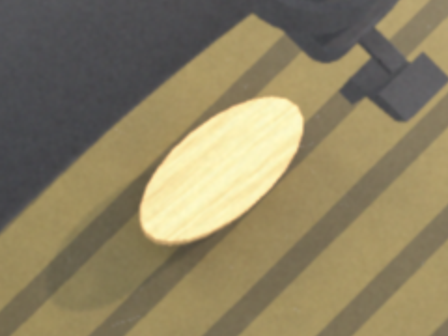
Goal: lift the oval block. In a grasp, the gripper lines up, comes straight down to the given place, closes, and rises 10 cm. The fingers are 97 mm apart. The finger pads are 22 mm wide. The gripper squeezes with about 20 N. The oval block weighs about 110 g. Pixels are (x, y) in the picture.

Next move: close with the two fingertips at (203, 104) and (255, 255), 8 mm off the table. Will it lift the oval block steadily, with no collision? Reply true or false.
true
